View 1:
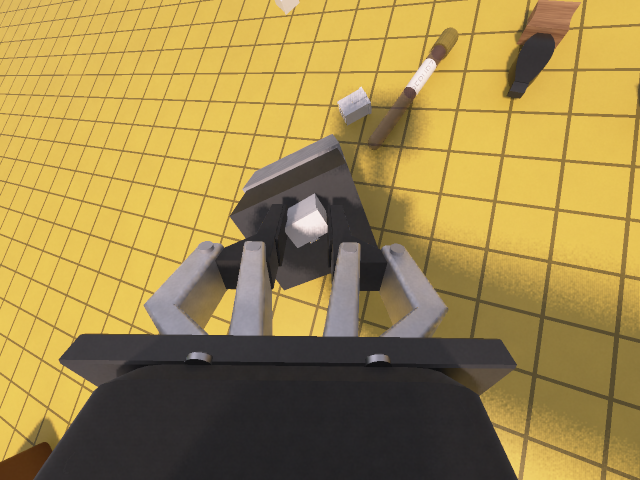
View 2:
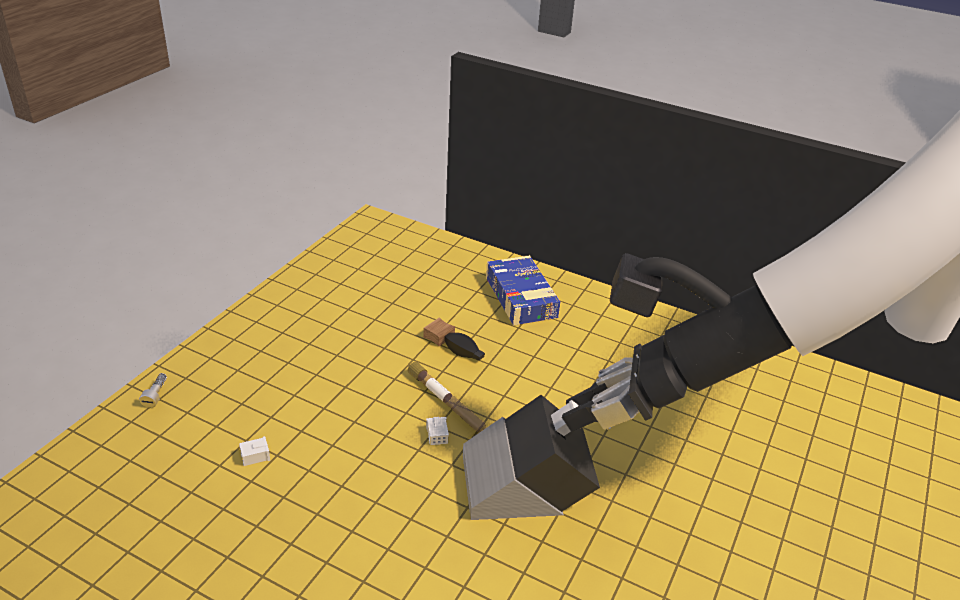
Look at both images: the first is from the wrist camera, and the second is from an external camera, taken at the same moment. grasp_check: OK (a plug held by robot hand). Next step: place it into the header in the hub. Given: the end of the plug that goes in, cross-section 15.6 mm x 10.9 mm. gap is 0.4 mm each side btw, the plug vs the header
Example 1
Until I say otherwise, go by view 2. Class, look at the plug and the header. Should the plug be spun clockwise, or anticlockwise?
clockwise

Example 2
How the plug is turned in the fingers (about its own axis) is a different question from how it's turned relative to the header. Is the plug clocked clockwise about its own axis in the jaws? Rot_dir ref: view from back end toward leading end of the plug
No

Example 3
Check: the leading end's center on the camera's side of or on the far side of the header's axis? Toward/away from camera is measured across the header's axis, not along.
Camera's side

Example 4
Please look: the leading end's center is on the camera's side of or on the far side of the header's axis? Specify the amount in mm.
Camera's side, 1.3 mm

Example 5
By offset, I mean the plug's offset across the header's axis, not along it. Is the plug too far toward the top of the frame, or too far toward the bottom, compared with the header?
Too far toward the top

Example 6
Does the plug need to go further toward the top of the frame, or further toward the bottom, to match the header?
Further toward the bottom
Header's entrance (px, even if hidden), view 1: [307, 215]
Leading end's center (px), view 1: [307, 209]
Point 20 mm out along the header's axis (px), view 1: [307, 235]
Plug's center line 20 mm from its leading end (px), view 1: [307, 228]
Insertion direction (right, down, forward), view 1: [-0.05, -0.53, 0.85]
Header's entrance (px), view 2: [559, 428]
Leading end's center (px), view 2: [557, 425]
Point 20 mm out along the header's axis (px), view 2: [579, 415]
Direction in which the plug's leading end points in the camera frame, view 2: [-0.75, 0.57, 0.33]
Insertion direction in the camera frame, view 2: [-0.75, 0.57, 0.33]
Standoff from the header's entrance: 0.2 mm
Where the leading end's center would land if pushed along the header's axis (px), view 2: [556, 425]
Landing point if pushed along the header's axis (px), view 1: [307, 209]
